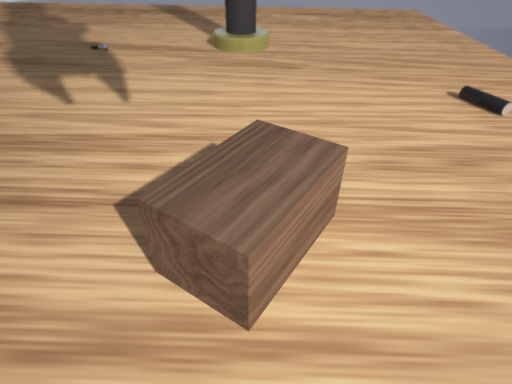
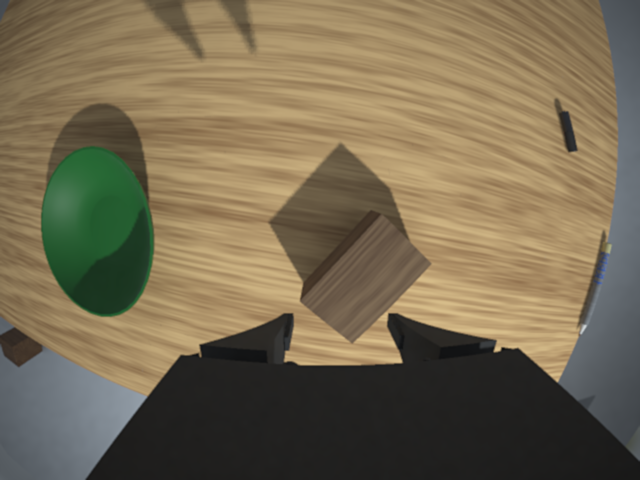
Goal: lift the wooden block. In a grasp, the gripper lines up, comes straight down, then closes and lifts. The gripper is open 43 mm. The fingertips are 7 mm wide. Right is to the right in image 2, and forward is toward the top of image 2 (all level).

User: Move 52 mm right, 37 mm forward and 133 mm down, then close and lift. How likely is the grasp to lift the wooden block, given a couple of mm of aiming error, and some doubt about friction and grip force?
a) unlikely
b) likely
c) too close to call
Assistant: a
